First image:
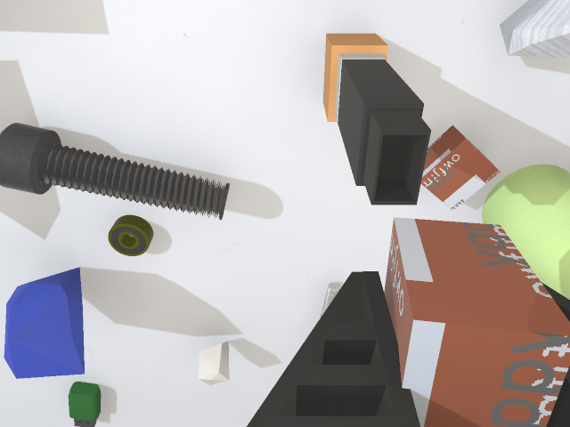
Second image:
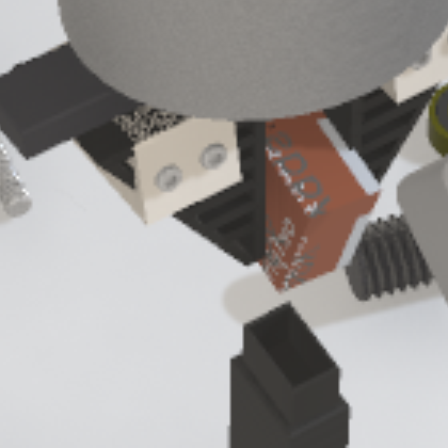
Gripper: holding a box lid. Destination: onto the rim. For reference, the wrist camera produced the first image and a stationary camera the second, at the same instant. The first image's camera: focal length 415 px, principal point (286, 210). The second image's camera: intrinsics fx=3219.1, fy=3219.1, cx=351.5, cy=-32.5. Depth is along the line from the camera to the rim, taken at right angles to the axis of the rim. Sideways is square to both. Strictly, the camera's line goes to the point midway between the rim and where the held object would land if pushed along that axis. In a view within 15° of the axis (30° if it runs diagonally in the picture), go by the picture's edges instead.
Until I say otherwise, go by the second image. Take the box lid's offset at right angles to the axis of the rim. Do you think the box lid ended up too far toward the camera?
No
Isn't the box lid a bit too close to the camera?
No
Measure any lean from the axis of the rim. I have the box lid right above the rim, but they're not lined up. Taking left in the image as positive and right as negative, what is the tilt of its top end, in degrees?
-12°
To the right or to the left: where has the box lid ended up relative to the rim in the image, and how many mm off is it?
To the left, 2.5 mm
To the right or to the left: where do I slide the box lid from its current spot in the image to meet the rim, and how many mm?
To the right, 2.5 mm
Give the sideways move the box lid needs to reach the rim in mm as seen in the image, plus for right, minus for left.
+2.5 mm
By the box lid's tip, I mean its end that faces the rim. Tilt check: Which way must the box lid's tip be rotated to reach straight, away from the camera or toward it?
The tip must be rotated 2° toward the camera.
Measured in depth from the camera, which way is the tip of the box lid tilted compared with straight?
Away from the camera
